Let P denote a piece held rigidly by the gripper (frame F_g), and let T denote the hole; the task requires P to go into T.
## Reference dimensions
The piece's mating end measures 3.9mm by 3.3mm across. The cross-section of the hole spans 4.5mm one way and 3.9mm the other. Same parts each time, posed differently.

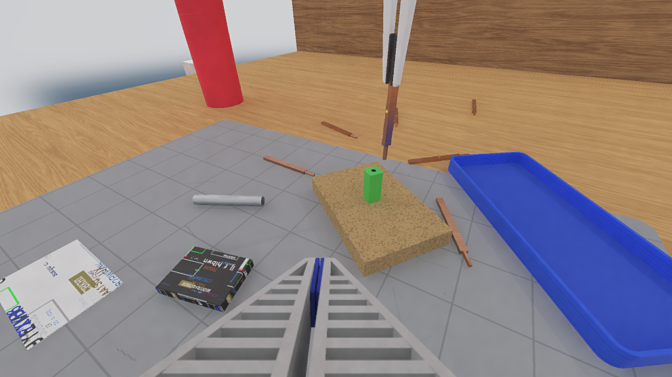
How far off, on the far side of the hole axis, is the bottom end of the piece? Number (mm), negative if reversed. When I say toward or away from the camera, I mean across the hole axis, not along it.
2
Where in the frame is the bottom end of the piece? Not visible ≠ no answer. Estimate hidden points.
x=384, y=159
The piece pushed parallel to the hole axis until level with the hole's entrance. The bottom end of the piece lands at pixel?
x=383, y=170

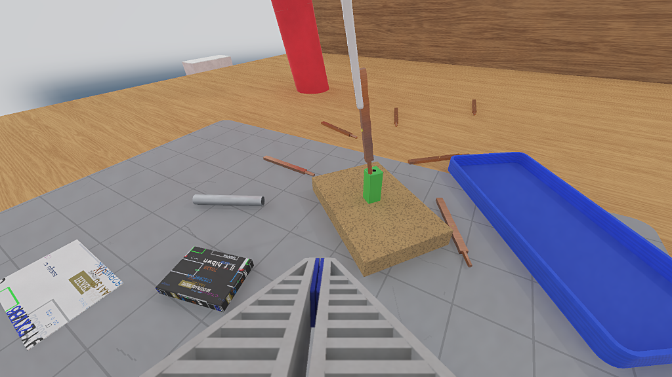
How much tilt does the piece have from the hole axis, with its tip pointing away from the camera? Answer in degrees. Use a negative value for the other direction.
5
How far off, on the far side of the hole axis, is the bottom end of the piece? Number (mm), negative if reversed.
-8
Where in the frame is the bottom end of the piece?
x=370, y=173
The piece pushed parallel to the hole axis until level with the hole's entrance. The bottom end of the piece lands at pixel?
x=370, y=175

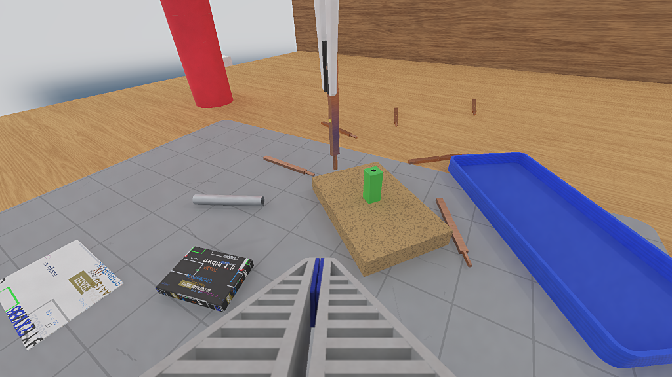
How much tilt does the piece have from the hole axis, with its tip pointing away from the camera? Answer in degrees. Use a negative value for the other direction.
0
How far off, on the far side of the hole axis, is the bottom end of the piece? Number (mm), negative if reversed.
-14
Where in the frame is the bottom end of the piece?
x=335, y=168
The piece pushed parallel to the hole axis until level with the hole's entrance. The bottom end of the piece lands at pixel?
x=335, y=178
